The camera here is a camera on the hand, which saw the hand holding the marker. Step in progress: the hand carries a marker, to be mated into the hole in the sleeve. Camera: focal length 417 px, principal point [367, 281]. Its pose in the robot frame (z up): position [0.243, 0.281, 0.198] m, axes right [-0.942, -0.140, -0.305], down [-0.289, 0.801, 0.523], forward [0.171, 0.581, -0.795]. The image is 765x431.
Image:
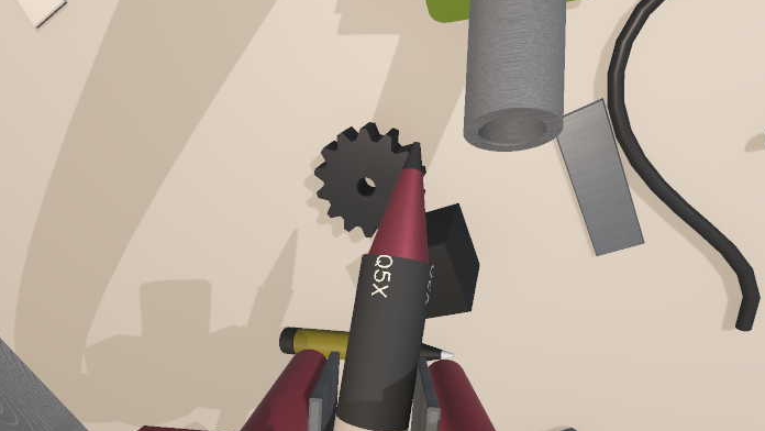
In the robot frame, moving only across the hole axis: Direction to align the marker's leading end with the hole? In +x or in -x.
-x

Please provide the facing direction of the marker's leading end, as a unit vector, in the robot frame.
[0.14, -0.78, -0.60]

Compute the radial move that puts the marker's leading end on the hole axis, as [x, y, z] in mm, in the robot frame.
[-25.8, 6.2, -17.3]

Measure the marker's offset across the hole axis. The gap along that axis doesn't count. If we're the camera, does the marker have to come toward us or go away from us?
away from us

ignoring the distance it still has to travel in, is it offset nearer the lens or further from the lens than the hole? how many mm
nearer the lens, 19.0 mm

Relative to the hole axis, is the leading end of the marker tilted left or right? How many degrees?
right, 6 degrees

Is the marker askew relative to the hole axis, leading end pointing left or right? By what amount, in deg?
right, 6 degrees

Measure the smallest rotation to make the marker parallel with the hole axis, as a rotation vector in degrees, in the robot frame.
[2, -3, 5]

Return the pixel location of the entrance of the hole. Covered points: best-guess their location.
[511, 132]

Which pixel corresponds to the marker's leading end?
[416, 143]

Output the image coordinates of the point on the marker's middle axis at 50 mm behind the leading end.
[386, 333]

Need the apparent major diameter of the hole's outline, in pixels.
69 px

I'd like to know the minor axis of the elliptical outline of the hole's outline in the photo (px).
29 px

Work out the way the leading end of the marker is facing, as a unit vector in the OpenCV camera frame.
[0.16, -0.99, 0.05]

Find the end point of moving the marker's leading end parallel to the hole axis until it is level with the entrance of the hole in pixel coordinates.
[419, 101]
